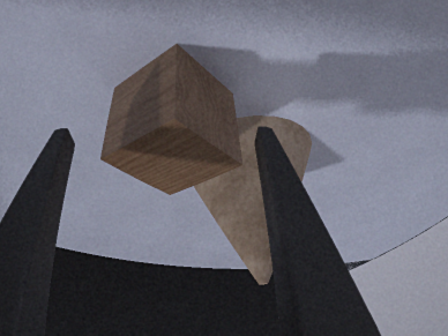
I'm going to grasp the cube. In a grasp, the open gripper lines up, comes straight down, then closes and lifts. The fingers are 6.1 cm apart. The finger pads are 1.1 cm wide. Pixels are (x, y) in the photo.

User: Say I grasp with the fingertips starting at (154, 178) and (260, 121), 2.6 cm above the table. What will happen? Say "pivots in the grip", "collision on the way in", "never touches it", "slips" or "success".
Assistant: success
